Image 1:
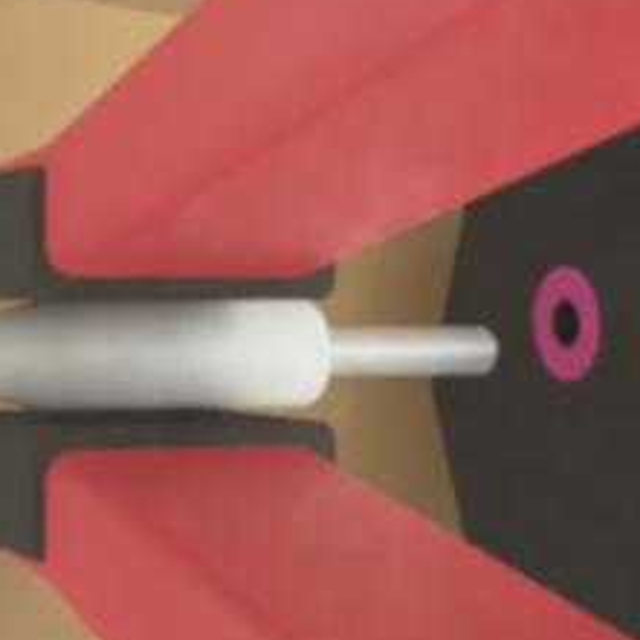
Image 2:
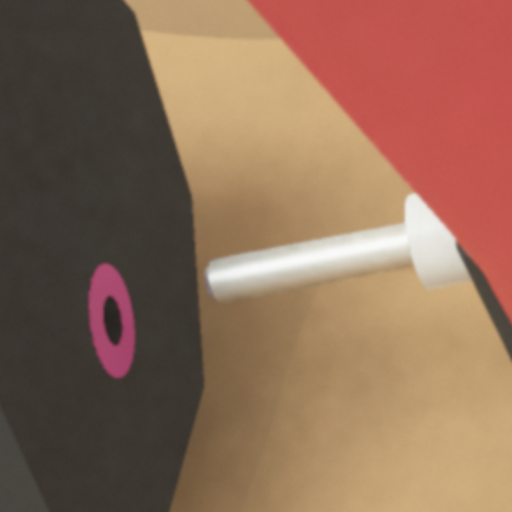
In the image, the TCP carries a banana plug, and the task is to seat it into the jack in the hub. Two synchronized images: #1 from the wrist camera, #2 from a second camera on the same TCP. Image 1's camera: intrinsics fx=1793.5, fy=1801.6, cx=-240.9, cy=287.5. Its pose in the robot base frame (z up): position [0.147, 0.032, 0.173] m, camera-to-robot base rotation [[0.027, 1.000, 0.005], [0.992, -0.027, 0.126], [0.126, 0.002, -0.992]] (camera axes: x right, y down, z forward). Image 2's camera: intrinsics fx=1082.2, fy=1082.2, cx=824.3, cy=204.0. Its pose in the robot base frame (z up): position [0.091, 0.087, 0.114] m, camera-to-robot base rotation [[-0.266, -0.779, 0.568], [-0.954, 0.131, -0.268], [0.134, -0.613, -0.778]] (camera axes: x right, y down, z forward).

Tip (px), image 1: [486, 350]
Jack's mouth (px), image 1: [566, 323]
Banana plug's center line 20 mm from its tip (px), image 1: [279, 352]
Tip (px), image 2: [212, 282]
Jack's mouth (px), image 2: [112, 320]
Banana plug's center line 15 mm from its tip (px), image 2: [386, 249]
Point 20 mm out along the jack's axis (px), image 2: [361, 285]
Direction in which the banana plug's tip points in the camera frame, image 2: [-0.97, 0.19, -0.14]
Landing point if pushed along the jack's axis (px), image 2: [111, 296]
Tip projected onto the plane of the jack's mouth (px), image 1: [571, 347]
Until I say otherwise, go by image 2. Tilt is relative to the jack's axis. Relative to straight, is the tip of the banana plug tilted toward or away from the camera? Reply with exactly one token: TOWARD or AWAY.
AWAY
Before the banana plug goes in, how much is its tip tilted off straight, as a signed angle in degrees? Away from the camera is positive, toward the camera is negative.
+7.4°
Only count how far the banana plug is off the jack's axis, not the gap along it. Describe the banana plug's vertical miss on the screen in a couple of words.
Too far up
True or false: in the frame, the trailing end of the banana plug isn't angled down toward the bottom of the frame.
True
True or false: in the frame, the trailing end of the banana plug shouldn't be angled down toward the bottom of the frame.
False
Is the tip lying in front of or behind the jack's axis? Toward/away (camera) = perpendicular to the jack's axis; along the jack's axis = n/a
Behind
